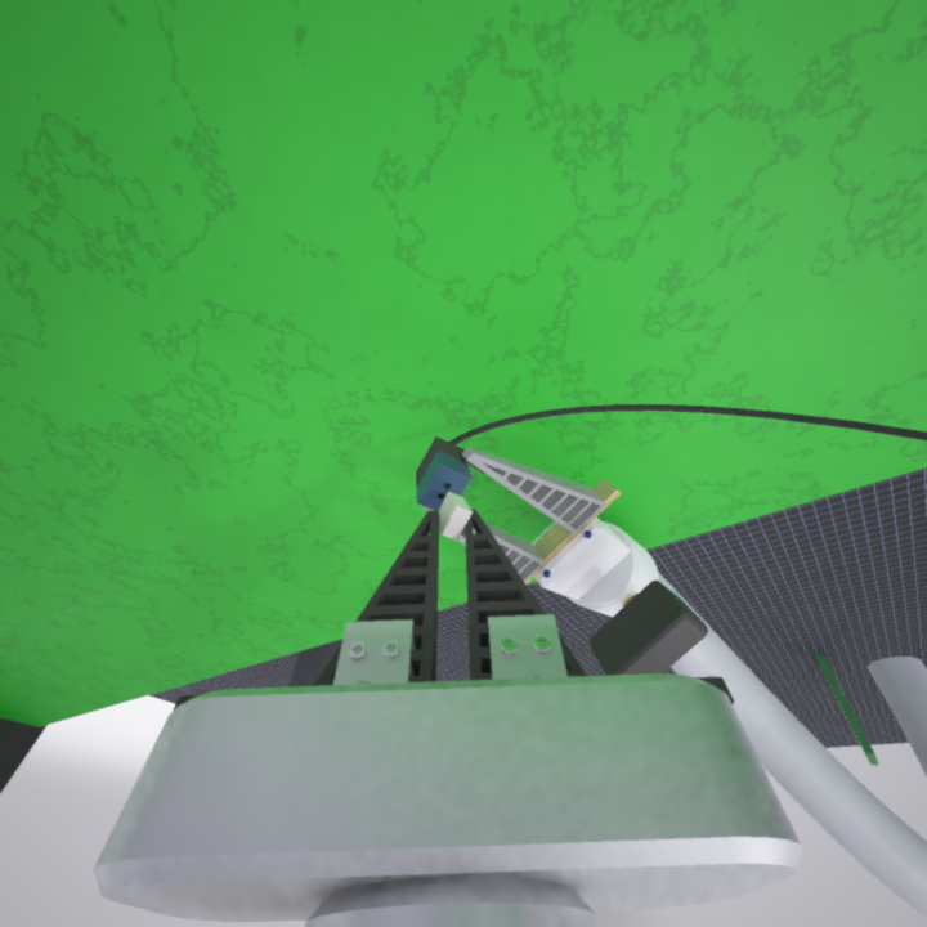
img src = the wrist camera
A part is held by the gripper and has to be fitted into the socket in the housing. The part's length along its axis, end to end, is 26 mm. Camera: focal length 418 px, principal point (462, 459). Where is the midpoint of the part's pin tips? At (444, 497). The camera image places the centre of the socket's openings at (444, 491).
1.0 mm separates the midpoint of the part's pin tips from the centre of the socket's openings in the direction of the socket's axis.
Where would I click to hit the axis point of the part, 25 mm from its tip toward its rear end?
(456, 522)
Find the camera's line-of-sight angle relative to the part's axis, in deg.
22 degrees
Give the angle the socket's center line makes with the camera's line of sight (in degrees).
32 degrees
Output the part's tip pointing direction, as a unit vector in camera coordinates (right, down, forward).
[-0.21, -0.25, 0.95]
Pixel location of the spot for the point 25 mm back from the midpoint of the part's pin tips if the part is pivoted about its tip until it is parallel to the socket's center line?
(449, 537)
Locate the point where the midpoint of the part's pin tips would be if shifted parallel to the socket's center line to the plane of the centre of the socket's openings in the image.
(444, 496)
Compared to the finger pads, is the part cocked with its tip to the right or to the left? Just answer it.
left
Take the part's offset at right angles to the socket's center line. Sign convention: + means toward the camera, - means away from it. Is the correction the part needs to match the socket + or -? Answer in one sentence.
The correction is +.
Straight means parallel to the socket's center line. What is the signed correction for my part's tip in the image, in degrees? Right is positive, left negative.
7°
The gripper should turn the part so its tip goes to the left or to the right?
So the tip goes to the right.
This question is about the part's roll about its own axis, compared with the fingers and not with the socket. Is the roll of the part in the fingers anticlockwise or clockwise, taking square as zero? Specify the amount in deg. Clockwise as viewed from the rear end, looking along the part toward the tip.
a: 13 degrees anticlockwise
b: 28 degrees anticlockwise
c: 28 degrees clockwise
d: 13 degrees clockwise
c
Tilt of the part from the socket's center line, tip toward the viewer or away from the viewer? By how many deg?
away, 12 degrees
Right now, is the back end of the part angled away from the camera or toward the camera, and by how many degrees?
Toward the camera, 12 degrees
